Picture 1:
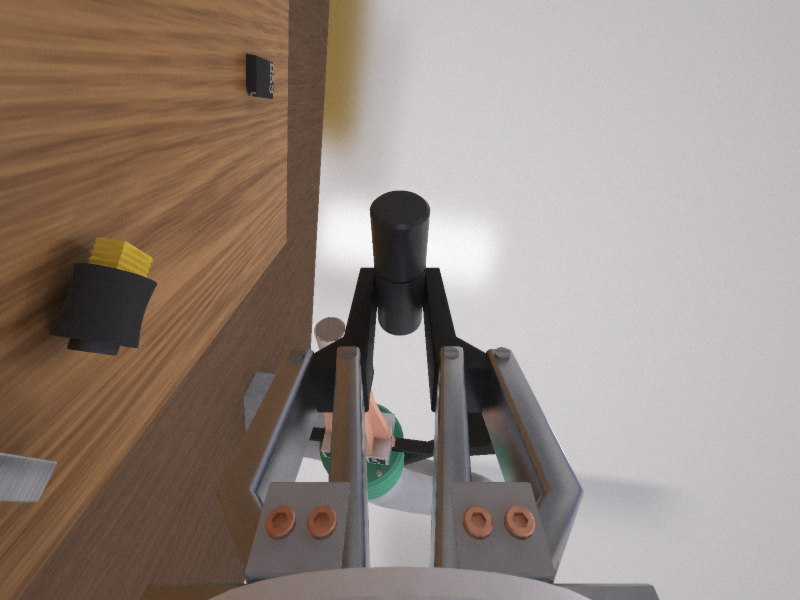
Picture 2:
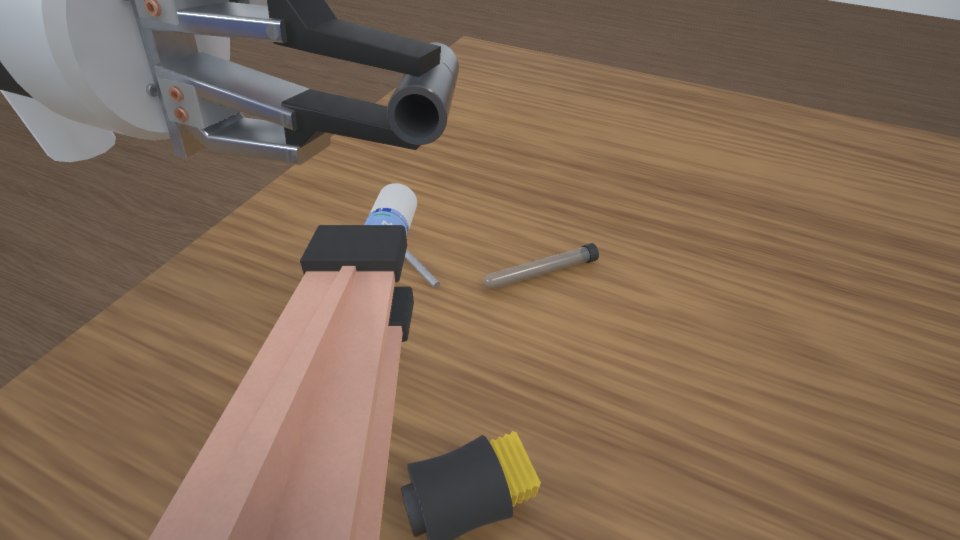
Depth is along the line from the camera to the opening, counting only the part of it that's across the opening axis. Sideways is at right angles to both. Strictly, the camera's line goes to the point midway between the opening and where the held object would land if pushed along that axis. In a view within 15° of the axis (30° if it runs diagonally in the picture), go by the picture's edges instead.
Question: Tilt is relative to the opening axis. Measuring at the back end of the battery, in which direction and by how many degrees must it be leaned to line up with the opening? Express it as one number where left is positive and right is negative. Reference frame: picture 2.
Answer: -1.8°
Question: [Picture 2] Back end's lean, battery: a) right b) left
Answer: b
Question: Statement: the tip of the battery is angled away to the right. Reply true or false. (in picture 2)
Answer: true
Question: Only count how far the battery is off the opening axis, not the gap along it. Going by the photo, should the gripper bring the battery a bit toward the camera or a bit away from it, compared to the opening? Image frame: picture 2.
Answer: A bit toward the camera, 32.1 mm.
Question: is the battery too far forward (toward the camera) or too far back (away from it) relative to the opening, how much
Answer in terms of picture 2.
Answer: too far back, 32.1 mm
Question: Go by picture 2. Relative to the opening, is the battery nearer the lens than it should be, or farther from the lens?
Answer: Farther
